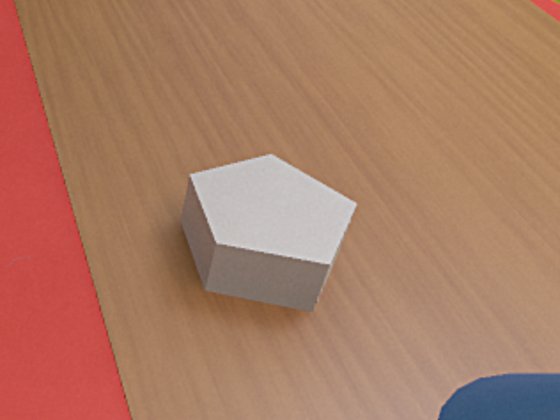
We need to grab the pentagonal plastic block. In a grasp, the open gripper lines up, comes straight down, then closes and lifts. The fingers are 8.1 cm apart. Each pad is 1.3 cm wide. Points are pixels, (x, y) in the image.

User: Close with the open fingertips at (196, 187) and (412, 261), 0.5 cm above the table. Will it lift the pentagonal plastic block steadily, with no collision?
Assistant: Yes.
